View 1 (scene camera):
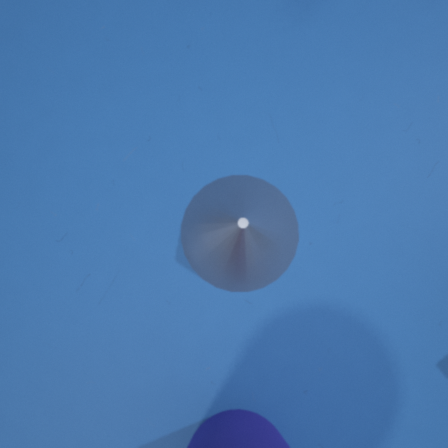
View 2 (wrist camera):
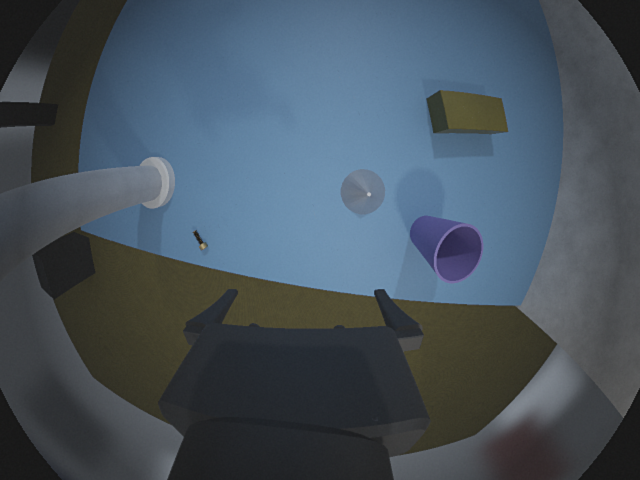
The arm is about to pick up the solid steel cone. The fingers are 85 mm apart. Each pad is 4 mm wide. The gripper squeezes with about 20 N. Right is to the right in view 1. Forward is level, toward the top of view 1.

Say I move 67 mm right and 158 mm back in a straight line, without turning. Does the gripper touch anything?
No.
